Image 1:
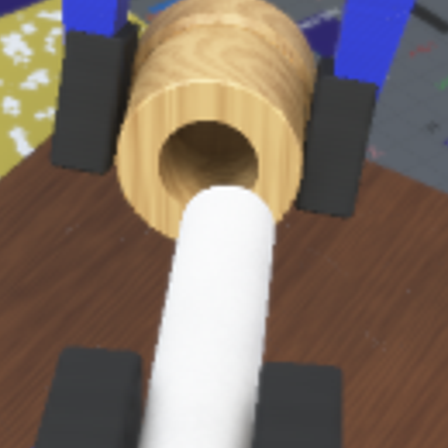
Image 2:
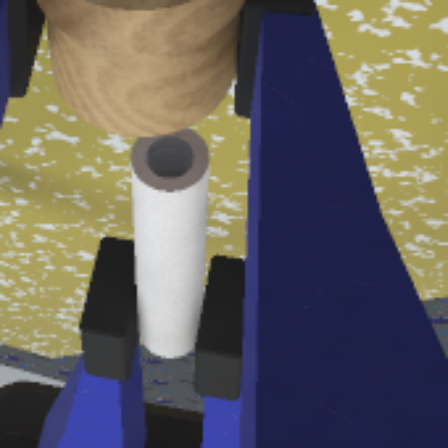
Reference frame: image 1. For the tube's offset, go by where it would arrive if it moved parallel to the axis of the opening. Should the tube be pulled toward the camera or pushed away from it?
pushed

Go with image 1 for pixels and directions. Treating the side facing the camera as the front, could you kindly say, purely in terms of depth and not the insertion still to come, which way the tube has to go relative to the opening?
Toward the back

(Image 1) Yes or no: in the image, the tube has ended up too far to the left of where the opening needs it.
No

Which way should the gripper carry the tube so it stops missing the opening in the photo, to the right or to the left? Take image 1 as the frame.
It should carry it to the left.
